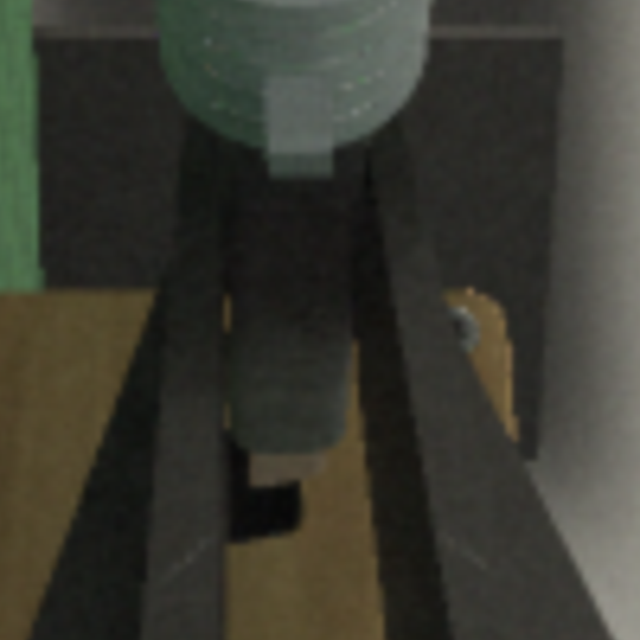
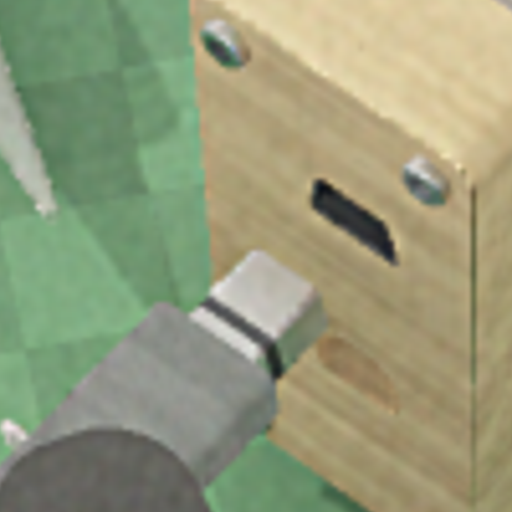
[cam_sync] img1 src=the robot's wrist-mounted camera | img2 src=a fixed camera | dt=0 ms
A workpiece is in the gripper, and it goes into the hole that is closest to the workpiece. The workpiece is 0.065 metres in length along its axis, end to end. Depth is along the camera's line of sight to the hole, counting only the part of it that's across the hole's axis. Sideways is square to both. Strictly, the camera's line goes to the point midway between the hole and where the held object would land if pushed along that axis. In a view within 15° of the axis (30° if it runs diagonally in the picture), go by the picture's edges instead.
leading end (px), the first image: (284, 433)
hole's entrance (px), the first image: (261, 484)
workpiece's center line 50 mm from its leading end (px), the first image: (291, 63)
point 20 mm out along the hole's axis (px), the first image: (260, 372)
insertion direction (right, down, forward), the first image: [0.00, 0.59, 0.80]
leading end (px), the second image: (289, 283)
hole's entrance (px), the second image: (352, 219)
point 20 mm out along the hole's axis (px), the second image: (227, 350)
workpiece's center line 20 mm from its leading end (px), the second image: (161, 417)
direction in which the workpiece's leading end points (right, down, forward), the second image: [0.63, -0.70, 0.34]
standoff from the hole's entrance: 10.9 mm
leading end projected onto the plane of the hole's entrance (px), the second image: (357, 212)
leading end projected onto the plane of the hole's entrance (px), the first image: (283, 491)
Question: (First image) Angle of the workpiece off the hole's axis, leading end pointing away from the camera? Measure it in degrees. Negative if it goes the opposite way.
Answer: 0
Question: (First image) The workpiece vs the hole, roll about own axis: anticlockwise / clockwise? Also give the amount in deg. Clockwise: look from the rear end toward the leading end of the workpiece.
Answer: anticlockwise, 1°
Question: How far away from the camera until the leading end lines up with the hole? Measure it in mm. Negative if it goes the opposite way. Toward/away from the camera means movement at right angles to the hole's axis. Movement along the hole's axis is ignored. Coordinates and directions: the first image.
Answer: 0.7
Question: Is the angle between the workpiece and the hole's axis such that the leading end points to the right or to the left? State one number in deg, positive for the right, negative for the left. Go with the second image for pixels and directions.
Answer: 0
